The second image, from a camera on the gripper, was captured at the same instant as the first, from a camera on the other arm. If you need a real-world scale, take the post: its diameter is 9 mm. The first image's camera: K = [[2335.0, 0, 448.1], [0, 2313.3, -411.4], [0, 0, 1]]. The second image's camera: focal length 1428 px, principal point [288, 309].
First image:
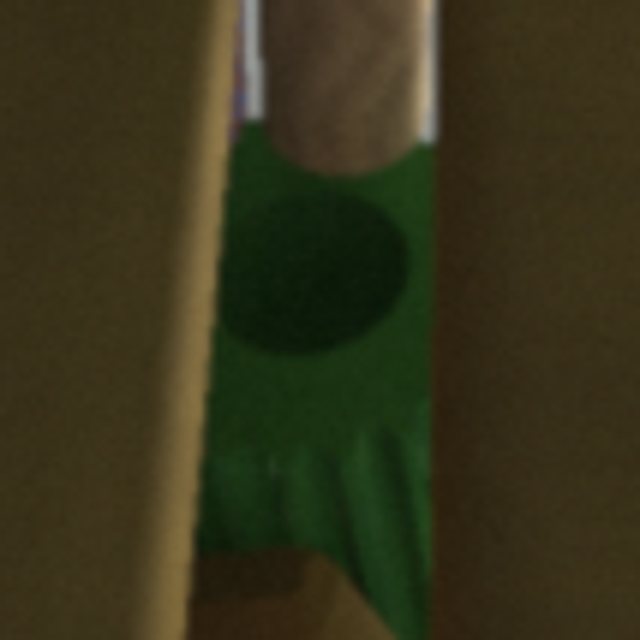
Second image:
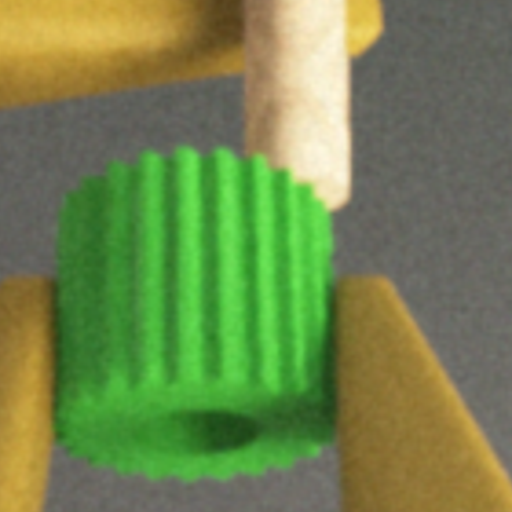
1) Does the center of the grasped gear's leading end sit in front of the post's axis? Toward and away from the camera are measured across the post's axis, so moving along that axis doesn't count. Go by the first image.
yes
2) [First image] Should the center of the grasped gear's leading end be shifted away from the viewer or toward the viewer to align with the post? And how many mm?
away, 9 mm
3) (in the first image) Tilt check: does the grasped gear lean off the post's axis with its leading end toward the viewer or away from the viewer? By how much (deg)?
0°
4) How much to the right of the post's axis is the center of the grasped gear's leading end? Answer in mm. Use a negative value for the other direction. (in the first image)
-2
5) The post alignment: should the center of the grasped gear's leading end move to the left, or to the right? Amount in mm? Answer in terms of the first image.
right, 2 mm
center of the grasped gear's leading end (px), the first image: [308, 270]
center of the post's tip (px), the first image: [343, 111]
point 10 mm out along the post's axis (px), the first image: [343, 232]
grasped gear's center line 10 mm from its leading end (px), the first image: [333, 389]
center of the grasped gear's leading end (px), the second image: [194, 219]
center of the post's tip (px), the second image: [296, 194]
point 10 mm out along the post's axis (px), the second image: [297, 303]
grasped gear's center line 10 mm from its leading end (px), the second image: [195, 324]
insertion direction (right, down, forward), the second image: [-0.01, -0.95, 0.31]
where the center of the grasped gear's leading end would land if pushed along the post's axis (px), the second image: [194, 192]
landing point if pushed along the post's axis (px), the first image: [308, 238]
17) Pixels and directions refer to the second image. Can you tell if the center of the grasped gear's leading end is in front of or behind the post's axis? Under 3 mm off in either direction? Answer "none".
none
